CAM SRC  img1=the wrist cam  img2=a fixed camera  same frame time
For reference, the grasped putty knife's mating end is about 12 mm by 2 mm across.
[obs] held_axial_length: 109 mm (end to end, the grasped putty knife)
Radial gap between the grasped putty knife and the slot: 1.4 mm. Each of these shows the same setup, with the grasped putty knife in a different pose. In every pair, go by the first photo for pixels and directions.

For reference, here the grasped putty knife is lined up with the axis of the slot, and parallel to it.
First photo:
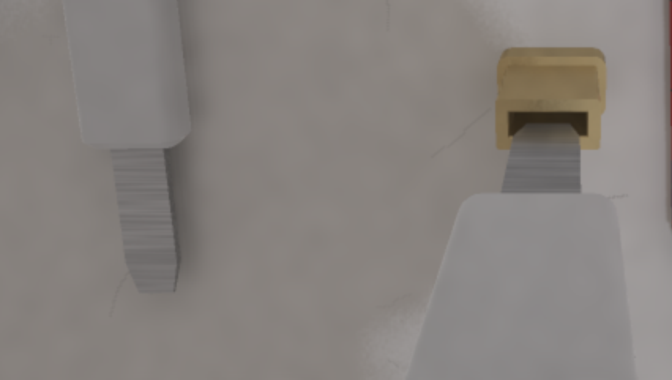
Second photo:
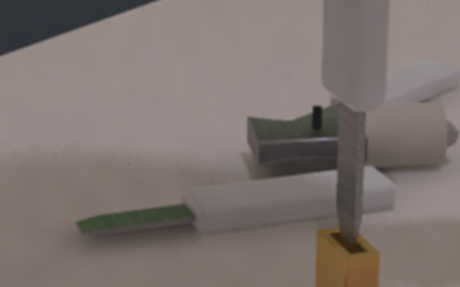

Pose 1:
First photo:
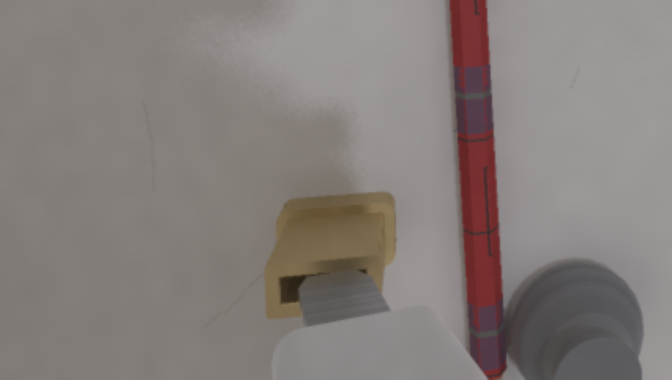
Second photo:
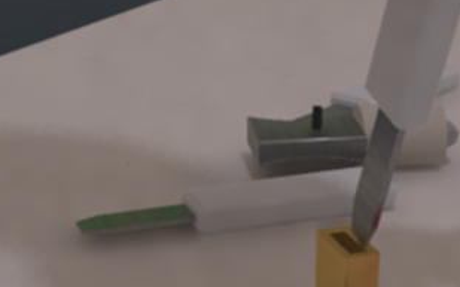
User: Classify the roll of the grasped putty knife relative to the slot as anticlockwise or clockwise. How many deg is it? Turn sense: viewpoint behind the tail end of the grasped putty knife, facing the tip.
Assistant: 0°

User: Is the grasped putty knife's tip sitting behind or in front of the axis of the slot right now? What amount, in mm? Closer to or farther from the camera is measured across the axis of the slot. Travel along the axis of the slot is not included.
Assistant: 2.7 mm in front

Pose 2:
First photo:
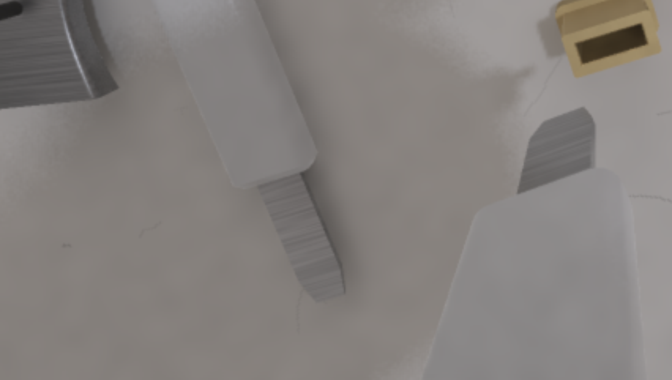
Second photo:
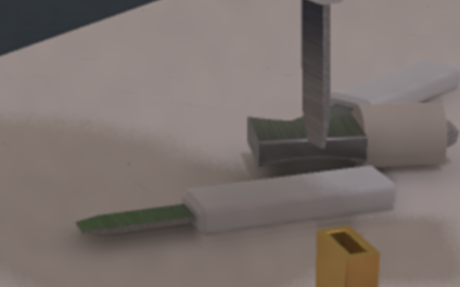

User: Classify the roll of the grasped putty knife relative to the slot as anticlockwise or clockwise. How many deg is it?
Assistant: 4° anticlockwise

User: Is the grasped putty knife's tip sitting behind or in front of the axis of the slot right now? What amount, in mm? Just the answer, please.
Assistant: 7.2 mm behind
